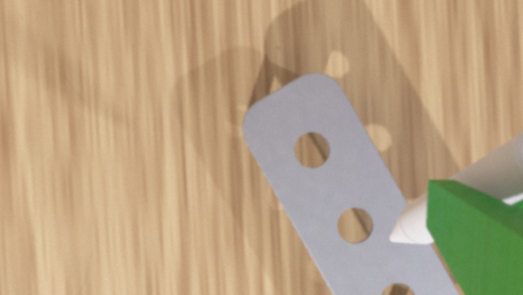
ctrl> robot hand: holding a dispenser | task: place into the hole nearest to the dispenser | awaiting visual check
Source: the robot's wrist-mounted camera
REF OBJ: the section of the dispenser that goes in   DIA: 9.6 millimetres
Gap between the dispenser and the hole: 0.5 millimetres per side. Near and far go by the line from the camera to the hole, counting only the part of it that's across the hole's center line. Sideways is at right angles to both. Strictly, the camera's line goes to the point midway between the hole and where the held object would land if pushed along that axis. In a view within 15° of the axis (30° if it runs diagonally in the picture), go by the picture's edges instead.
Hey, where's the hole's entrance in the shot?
(355, 225)
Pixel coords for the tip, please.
(393, 237)
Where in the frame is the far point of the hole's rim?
(370, 234)
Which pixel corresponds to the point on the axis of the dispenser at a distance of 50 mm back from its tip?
(488, 185)
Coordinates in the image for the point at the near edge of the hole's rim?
(339, 216)
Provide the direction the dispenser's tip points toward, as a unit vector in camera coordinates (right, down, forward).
[-0.10, 0.33, 0.94]
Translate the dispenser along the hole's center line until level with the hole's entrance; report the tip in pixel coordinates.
(358, 218)
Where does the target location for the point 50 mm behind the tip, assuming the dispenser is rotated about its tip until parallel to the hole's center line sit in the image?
(467, 277)
